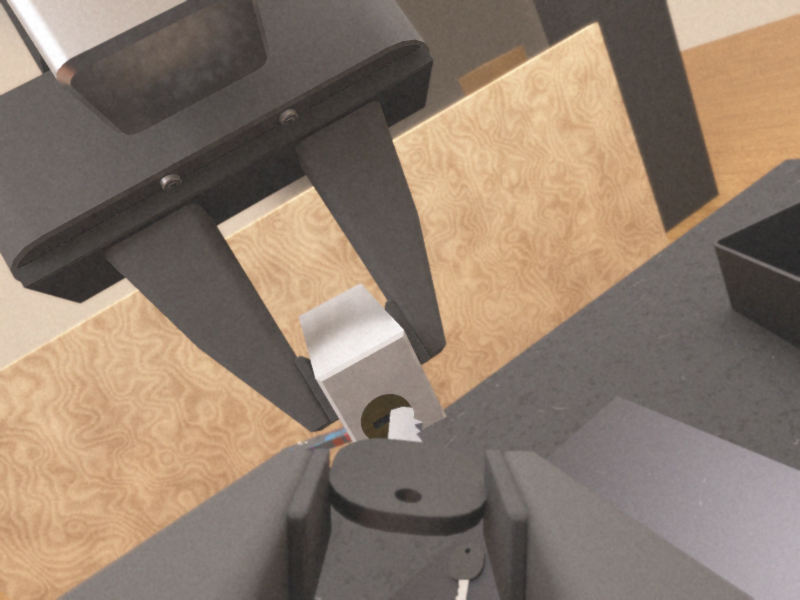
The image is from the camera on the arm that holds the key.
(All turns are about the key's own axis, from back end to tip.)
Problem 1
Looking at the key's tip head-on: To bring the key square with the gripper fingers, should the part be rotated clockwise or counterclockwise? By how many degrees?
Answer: Clockwise, 6 degrees
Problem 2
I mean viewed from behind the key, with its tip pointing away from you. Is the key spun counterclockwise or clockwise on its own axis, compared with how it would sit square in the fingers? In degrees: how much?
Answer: Clockwise, 6 degrees
